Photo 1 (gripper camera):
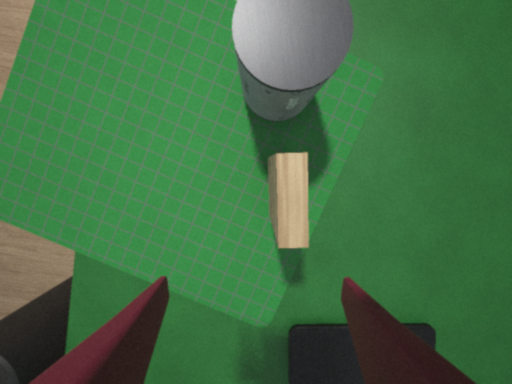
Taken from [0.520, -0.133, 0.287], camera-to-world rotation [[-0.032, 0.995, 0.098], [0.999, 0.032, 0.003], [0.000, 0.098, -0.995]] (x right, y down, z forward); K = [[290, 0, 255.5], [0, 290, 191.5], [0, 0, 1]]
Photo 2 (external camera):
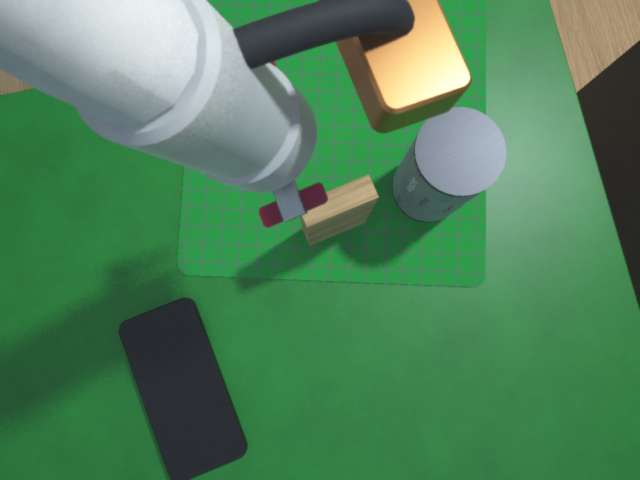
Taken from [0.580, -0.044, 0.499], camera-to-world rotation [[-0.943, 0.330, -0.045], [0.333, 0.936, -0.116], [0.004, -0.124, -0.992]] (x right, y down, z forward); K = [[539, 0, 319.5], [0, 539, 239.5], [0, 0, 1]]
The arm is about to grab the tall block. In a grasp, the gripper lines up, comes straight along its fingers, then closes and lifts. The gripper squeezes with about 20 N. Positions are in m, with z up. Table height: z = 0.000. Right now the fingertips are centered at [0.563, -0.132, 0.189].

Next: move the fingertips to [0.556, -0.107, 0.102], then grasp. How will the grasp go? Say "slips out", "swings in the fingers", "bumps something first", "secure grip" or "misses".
secure grip

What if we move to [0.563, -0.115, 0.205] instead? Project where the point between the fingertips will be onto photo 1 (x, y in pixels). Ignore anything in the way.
[312, 311]
